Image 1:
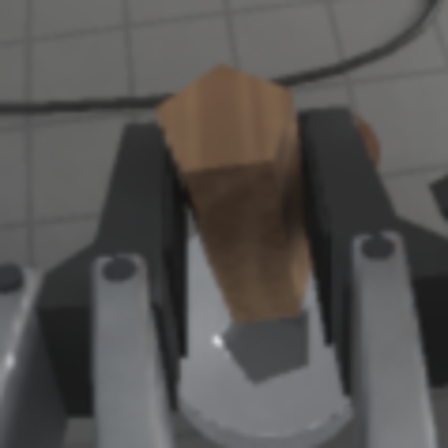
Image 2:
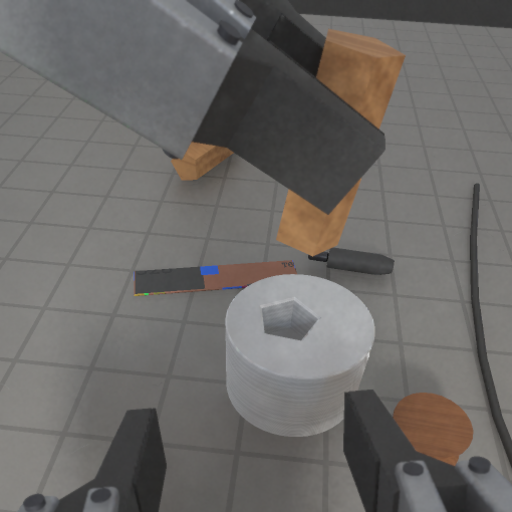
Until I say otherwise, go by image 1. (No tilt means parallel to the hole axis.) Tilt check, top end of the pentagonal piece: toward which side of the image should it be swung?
Right

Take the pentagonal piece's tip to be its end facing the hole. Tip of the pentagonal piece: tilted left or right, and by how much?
Right by 5°

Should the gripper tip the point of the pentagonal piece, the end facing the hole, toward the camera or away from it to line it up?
Away from it

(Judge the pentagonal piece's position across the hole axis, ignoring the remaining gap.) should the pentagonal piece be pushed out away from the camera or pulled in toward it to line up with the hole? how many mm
pulled in toward the camera, 2.2 mm

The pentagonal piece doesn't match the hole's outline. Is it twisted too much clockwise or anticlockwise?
clockwise

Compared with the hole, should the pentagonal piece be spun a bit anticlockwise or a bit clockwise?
anticlockwise

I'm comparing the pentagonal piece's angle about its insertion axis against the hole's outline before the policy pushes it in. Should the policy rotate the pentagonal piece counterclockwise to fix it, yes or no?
Yes.
